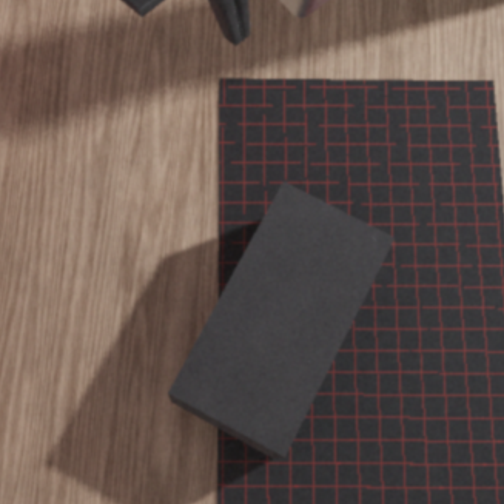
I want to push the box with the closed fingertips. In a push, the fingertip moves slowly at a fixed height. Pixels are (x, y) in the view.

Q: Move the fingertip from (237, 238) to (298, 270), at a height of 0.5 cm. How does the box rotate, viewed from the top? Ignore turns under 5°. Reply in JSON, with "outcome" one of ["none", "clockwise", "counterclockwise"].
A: {"outcome": "clockwise"}
